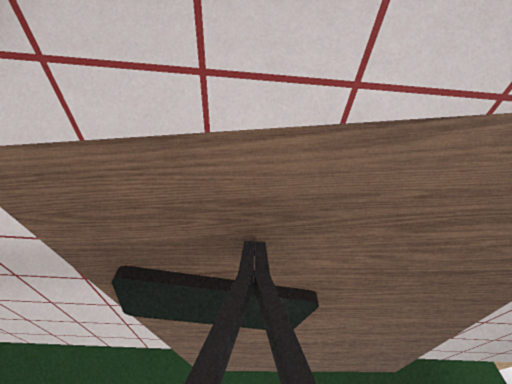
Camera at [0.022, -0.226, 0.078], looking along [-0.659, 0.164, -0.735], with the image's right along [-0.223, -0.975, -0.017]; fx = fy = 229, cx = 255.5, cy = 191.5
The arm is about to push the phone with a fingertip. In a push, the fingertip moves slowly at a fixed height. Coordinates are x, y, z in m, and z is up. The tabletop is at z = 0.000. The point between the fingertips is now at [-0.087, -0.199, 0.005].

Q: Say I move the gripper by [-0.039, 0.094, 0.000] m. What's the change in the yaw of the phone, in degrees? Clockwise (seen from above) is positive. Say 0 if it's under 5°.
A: -24
